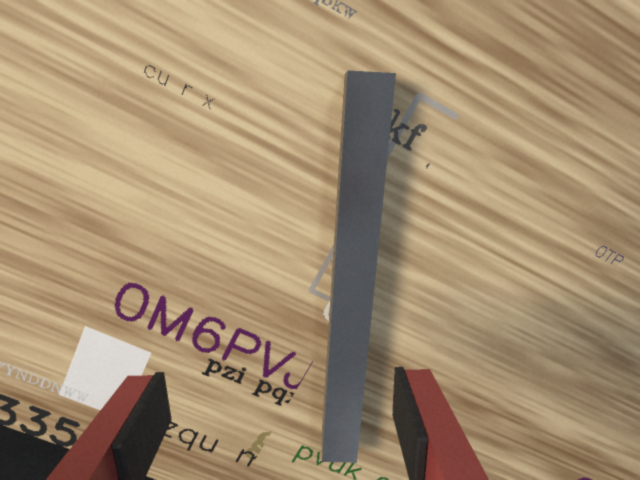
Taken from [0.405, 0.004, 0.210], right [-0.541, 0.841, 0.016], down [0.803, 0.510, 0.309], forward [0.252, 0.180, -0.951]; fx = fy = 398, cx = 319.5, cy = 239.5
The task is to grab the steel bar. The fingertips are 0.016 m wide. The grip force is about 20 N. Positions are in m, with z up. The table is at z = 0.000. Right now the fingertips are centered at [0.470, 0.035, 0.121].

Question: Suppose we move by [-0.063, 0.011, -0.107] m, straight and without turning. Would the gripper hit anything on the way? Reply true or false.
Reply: false

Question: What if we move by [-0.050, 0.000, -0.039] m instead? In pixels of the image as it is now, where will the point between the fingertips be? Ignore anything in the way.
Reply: [367, 206]

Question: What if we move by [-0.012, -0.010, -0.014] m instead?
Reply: [277, 316]
